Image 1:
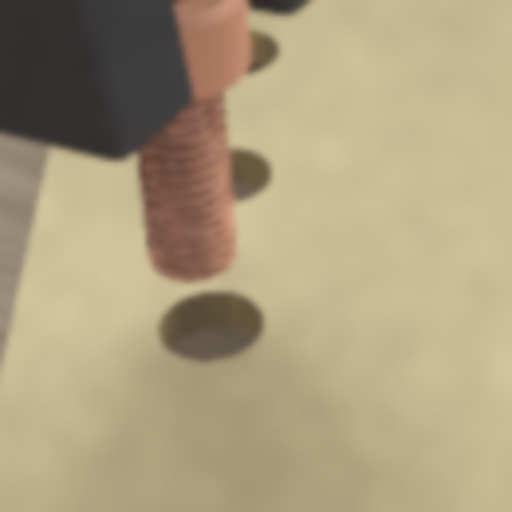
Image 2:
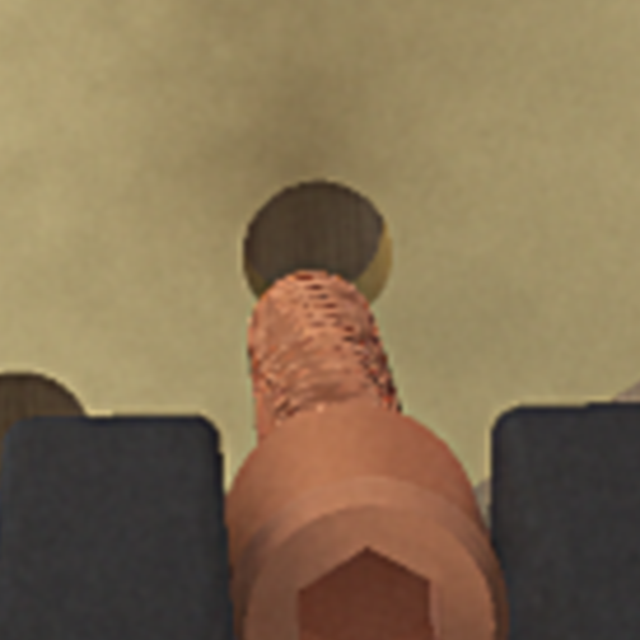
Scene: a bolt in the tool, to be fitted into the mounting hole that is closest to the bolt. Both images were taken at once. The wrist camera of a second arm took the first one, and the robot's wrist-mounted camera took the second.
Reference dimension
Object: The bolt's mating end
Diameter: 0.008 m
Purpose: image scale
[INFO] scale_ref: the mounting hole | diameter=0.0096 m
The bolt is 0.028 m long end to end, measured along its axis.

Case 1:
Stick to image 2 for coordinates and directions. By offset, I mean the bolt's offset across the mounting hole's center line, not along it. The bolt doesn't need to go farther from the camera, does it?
No, it doesn't.
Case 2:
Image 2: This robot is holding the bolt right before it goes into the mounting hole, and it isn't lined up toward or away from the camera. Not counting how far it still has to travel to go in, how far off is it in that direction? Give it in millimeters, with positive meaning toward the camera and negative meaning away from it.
-2 mm
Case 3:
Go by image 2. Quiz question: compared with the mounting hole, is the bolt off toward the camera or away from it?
Away from it
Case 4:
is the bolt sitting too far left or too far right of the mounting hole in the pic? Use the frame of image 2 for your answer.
too far left
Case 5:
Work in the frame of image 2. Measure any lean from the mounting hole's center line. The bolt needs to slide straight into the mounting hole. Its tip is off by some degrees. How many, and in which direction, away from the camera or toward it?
2.2 degrees, away from the camera.
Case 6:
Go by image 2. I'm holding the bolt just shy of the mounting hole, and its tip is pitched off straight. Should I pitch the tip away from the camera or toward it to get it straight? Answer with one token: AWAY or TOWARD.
TOWARD
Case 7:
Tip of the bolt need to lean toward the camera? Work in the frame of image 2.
Yes
